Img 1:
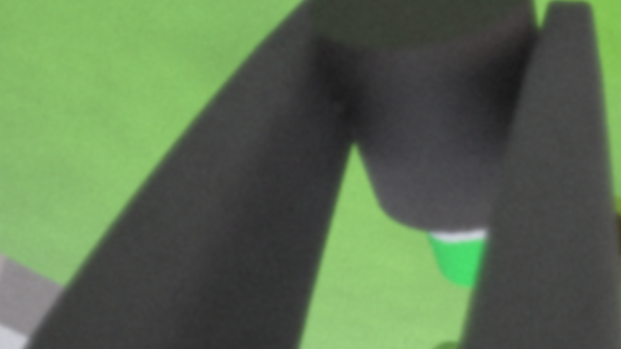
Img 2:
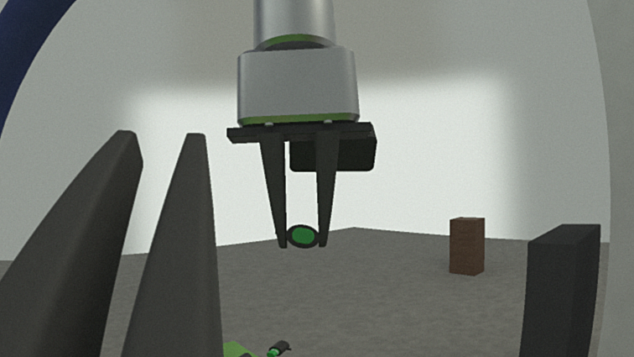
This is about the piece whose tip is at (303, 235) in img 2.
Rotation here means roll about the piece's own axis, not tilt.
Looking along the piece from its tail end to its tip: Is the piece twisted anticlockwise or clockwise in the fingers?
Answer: Anticlockwise
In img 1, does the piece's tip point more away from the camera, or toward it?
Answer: Away
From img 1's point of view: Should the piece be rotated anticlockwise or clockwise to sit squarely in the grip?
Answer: Clockwise
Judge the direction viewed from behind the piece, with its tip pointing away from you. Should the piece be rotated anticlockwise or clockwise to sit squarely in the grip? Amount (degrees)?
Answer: 13 degrees clockwise
